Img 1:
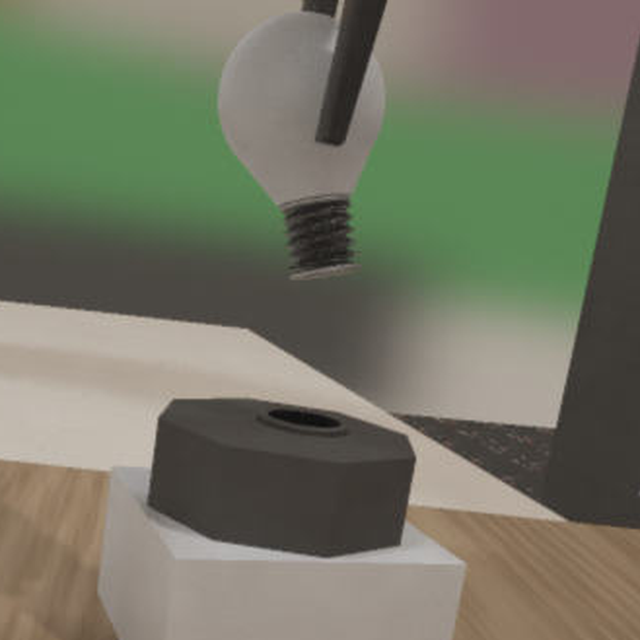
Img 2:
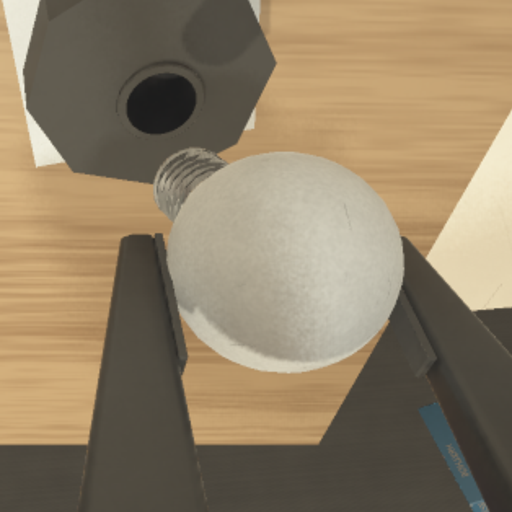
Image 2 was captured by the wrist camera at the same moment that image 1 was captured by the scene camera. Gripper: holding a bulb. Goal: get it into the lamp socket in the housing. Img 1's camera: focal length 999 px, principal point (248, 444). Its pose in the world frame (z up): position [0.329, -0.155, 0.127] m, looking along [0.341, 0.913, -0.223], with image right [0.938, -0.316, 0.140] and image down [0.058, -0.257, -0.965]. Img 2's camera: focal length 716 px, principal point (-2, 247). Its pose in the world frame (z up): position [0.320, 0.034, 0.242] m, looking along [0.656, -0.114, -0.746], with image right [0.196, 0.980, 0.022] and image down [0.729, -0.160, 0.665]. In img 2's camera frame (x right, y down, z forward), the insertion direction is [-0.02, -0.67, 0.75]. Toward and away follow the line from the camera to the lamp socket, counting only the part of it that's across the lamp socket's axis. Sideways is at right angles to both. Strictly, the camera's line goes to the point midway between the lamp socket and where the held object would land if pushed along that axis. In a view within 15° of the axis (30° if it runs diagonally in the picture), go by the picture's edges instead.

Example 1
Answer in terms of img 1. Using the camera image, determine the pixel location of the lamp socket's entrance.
(304, 418)
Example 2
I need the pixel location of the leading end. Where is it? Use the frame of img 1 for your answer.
(325, 275)
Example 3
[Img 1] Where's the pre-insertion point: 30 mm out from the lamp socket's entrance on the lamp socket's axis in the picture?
(324, 292)
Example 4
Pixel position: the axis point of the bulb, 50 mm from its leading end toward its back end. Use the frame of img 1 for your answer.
(294, 51)
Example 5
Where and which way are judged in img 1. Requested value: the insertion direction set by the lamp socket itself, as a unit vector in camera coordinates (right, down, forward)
[-0.14, 0.96, 0.22]
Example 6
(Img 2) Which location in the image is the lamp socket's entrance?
(161, 104)
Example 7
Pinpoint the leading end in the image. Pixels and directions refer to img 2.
(187, 182)
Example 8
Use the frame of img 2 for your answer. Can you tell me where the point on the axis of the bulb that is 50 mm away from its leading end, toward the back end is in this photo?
(314, 293)
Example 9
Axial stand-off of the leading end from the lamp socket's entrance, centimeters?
3.40 cm
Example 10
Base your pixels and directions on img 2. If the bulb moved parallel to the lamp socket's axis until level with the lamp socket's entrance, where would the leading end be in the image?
(158, 102)
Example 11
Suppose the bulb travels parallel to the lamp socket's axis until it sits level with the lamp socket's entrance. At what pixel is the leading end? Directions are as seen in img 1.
(302, 418)
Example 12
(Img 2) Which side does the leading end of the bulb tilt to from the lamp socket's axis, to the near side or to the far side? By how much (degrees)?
Far side, 11 deg
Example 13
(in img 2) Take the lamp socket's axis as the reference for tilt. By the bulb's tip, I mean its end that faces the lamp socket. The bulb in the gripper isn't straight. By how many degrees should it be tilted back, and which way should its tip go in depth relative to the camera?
11°, tip toward the camera
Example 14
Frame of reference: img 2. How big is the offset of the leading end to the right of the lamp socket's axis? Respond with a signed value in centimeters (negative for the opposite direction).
-0.04
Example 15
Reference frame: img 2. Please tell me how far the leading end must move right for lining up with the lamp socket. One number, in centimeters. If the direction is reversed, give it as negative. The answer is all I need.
0.04
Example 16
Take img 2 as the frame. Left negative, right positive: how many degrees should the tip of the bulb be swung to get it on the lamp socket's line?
14°
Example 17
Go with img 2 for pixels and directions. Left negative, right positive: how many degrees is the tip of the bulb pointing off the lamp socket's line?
-14°
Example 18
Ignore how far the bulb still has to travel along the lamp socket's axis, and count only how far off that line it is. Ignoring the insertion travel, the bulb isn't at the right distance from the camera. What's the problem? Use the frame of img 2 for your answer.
It's too close to the camera.
